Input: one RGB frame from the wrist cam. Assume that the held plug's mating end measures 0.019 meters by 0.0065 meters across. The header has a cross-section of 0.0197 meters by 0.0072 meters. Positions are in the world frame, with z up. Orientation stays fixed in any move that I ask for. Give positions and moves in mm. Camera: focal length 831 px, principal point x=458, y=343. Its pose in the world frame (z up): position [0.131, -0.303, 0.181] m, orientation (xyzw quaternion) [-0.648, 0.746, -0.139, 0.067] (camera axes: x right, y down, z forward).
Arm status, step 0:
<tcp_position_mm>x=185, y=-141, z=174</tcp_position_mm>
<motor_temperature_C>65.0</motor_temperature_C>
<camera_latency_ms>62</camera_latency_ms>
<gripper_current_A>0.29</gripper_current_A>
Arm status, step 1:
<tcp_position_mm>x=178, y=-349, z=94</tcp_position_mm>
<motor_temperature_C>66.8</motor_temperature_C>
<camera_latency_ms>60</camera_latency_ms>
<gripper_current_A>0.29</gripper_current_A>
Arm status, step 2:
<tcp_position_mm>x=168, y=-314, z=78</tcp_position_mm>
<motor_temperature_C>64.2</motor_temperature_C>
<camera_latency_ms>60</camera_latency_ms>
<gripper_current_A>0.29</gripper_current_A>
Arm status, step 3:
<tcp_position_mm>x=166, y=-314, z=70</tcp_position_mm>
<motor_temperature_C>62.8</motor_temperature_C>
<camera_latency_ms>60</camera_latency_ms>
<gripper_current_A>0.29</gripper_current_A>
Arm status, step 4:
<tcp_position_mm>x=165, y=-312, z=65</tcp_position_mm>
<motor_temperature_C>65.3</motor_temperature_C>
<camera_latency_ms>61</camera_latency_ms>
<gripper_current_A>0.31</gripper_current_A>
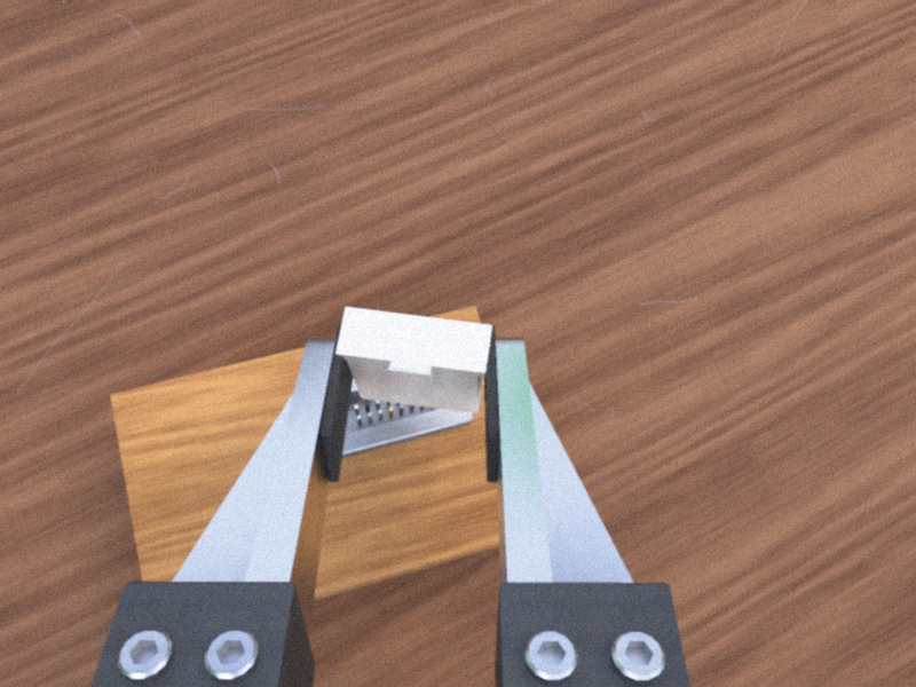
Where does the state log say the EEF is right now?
x=165, y=-312, z=65
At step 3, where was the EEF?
x=166, y=-314, z=70
